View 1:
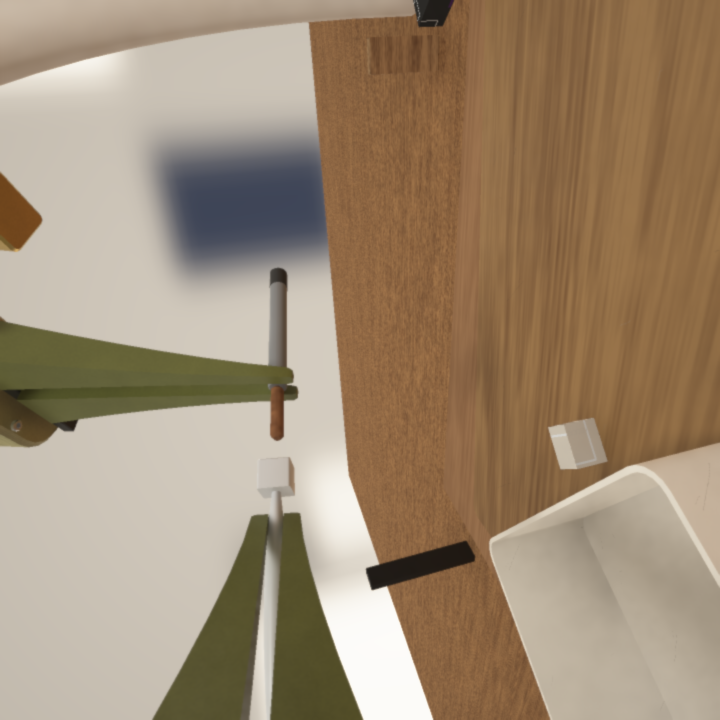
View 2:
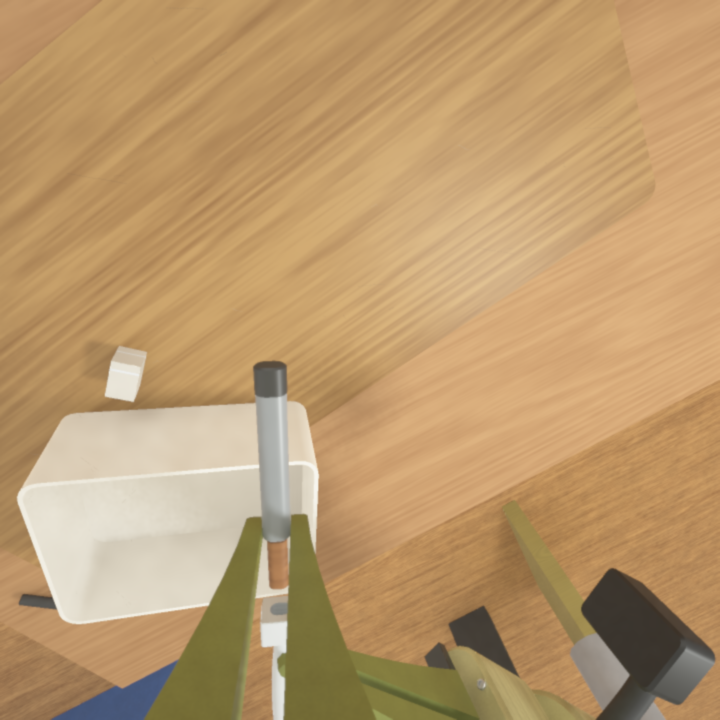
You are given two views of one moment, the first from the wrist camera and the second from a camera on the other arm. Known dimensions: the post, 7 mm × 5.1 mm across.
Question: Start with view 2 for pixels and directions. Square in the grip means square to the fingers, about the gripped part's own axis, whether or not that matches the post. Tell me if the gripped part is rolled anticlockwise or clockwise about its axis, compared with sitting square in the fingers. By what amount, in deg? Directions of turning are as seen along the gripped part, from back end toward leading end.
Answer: 7° anticlockwise

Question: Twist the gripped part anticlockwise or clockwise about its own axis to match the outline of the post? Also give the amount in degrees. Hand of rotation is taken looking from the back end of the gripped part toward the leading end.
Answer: 0°
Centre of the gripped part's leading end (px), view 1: (276,463)
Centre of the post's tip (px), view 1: (277,438)
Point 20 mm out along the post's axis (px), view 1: (276,490)
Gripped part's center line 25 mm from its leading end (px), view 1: (276,533)
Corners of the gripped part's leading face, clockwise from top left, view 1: (257,459), (289,456), (294,468), (264,470)
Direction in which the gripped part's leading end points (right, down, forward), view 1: [-0.08, -0.86, 0.51]
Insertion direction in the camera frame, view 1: [-0.08, -0.86, 0.51]
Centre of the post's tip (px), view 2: (279,586)
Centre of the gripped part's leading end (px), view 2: (280,608)
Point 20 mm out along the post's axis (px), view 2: (280,629)
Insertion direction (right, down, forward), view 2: [0.02, -0.95, -0.31]
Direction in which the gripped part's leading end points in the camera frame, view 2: [0.02, -0.95, -0.32]
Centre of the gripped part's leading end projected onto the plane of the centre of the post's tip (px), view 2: (279,586)
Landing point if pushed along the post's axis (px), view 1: (276,438)
